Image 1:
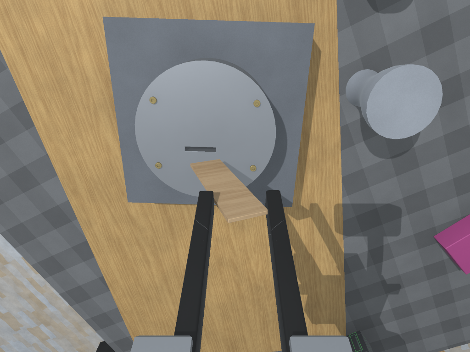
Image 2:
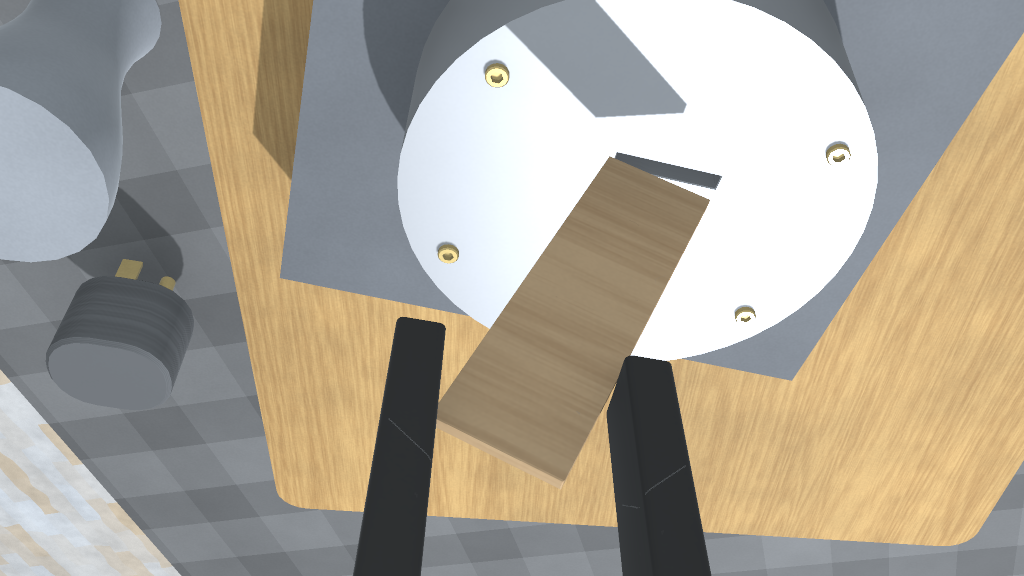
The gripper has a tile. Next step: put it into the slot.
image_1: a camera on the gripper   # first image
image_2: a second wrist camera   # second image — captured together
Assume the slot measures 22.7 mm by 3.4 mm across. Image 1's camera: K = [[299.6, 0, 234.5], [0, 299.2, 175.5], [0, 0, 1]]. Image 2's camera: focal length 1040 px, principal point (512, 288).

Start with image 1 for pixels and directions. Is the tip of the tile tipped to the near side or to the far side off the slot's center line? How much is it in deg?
far side, 7°

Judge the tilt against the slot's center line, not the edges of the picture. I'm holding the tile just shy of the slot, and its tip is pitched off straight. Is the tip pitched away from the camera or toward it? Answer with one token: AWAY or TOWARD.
AWAY

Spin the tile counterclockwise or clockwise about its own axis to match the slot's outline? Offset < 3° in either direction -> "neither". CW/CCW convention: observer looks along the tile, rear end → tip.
neither

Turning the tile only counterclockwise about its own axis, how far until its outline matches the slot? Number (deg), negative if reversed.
-2

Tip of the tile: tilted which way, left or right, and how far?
21° to the left

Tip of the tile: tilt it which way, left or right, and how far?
21° to the right

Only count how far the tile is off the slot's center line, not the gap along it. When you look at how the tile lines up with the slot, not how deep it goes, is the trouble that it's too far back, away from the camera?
Yes

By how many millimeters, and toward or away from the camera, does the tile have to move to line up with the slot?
4.0 mm toward the camera.
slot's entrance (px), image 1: (200, 149)
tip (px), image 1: (205, 162)
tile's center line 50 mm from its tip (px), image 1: (229, 193)
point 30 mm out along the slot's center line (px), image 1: (195, 164)
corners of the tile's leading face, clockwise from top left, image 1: (190, 163), (219, 158), (219, 161), (190, 166)
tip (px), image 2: (658, 181)
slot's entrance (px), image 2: (666, 171)
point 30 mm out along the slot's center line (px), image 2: (677, 268)
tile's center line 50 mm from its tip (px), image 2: (564, 337)
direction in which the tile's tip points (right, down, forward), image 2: [0.40, -0.58, 0.71]
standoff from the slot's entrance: 12.0 mm
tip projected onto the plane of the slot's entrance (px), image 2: (654, 145)
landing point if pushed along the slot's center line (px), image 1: (206, 156)
